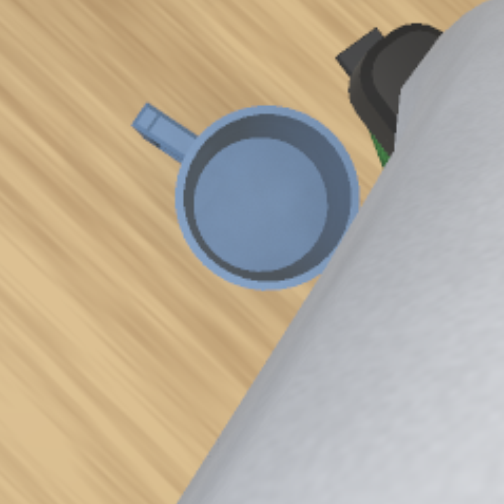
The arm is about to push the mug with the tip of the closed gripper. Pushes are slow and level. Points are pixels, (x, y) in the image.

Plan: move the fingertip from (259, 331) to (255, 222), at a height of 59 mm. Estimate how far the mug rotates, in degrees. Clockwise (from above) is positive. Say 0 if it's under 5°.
0
